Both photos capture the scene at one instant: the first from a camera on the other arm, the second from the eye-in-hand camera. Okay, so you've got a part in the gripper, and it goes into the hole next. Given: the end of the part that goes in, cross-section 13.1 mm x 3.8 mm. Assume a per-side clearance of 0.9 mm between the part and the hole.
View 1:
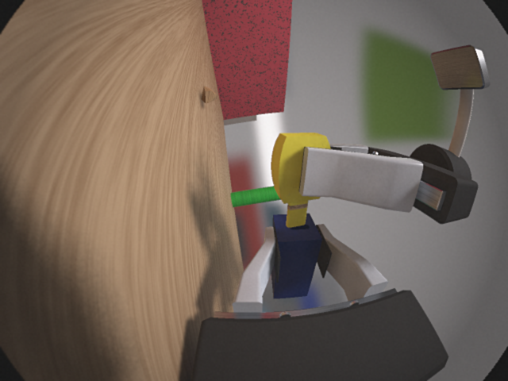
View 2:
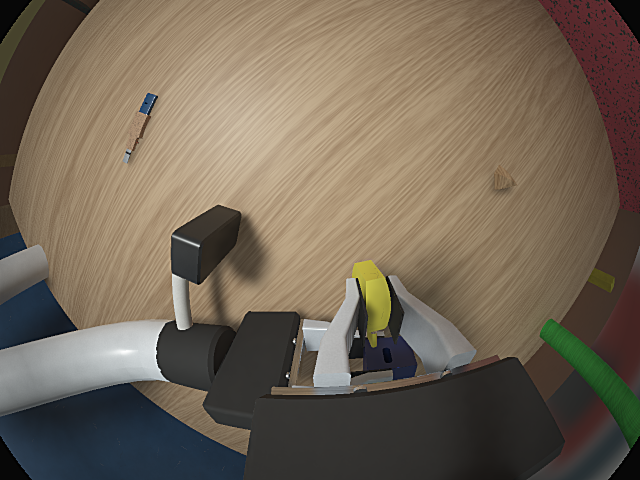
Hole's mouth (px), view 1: (299, 227)
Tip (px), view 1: (295, 224)
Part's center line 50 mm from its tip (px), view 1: (302, 147)
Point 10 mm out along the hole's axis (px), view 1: (301, 215)
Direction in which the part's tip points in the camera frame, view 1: [0.03, 0.89, 0.45]
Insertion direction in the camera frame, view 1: [0.03, 0.91, 0.40]
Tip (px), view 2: (371, 341)
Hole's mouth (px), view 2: (387, 355)
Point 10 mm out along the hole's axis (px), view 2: (388, 345)
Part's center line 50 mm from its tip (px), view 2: (369, 280)
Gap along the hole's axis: 9.9 mm
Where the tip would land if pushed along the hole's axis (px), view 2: (371, 350)
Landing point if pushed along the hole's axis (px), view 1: (294, 236)
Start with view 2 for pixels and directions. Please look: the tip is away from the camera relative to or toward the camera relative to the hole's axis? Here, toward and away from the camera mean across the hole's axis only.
Away
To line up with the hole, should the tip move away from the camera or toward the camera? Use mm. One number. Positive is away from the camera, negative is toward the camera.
-3.9
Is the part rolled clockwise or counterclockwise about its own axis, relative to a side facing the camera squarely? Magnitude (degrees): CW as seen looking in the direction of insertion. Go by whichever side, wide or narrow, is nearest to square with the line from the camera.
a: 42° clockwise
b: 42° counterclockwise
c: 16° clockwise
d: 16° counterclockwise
d
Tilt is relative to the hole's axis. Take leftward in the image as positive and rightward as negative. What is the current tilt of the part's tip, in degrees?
-3°
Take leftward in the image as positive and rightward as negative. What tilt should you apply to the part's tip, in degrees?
3°
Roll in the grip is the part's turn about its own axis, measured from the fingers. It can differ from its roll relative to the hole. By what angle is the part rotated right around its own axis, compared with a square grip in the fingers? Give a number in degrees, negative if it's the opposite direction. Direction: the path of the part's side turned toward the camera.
7
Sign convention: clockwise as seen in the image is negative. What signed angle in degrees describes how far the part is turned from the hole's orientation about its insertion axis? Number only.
11
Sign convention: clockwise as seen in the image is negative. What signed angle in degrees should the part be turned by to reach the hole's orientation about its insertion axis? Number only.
-11
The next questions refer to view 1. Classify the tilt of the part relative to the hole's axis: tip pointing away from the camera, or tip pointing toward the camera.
Away
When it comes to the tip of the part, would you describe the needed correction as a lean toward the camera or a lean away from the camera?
Toward
